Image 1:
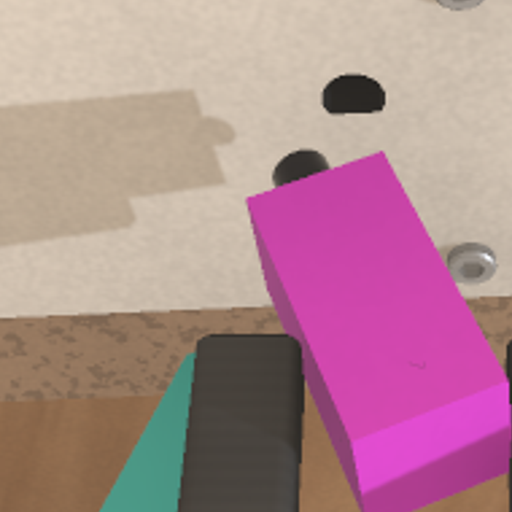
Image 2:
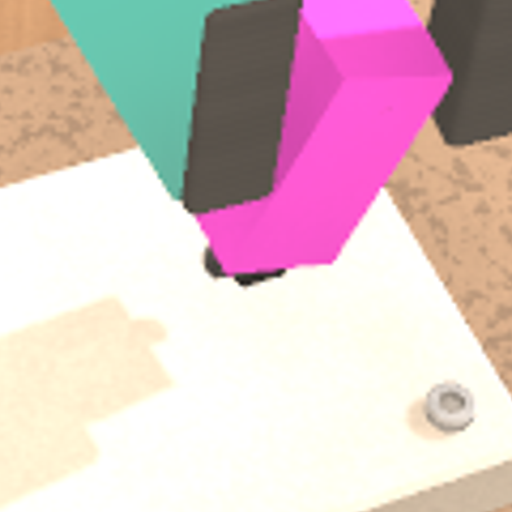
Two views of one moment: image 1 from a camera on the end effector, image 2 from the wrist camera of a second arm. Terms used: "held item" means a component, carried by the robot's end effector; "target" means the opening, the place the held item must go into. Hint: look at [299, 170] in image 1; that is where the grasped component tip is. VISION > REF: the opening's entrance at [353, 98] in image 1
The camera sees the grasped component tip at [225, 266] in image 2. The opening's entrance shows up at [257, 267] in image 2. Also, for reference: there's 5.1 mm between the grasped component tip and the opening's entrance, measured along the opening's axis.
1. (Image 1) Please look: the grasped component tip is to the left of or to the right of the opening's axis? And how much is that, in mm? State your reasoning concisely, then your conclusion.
Tip at [299, 170], opening at [353, 98]
Gap along the axis ≈ 5.1 mm
Pushed straight in, it lands at [302, 124]
Its miss has a component of 50.4 px to the left
Scale that way ≈ 12.98 px/mm
Offset = 50.4 / 12.98 = 3.9 mm
Answer: 3.9 mm left

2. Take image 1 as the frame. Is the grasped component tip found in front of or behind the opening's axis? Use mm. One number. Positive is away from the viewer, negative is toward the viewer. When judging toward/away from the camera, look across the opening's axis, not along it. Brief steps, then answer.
Image 1: tip at [299, 170], opening at [353, 98]
Image 2: tip at [225, 266], opening at [257, 267]
Let g be the gap along the axis, d the offset away from image 1's camera, and s the offset to the right in image 1
s ≈ -3.9 mm
In image 1 it looks 5.5 mm out along the axis: 0.66 g + 0.75 d + 0.02 s = 5.5
In image 2 it looks -0.1 mm out along the axis: 0.61 g - 0.74 d + 0.28 s = -0.1
Solving: g = 5.2 mm, d = 2.9 mm
Answer: +2.9

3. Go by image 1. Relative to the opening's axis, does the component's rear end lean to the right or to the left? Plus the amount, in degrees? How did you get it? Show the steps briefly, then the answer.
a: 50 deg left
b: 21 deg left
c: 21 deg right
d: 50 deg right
Tip at [299, 170]
20 mm back along its center line: [395, 372]
If it were straight, that would be at [285, 385]
The difference has a component of 110.4 px to the right
At about 15.32 px/mm, that's 110.4 / 15.32 = 7.2 mm
Its rear end leans asin(7.2 / 20) = 21° that way, so its tip points to the left
Answer: c
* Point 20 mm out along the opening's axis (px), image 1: [348, 298]
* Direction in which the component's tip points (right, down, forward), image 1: [-0.37, -0.61, 0.70]
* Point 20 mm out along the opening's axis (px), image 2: [272, 108]
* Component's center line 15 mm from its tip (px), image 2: [302, 139]
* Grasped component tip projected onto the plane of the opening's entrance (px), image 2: [222, 303]

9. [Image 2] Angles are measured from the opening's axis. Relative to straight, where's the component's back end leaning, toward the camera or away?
It's leaning away from the camera.
